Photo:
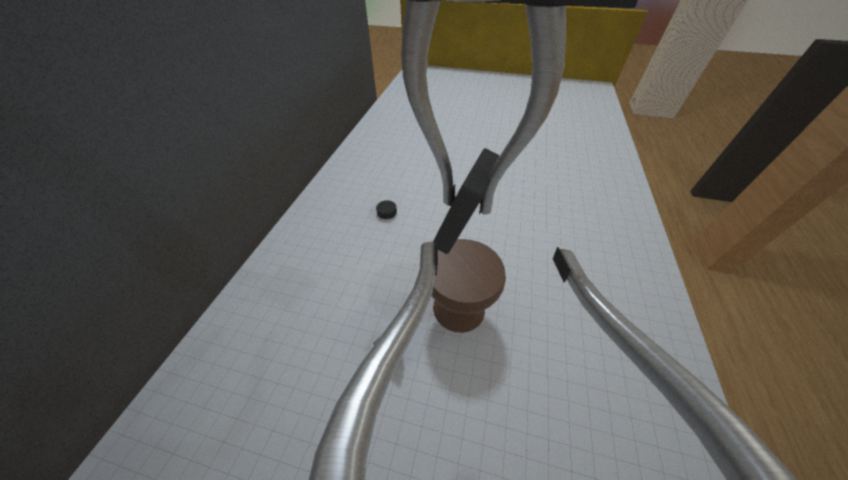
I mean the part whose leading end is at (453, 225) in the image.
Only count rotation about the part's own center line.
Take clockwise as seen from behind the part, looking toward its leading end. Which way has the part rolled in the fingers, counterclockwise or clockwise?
counterclockwise

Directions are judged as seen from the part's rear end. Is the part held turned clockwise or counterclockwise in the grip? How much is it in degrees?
counterclockwise, 19°

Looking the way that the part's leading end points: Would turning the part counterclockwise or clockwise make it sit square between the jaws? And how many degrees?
clockwise, 19°
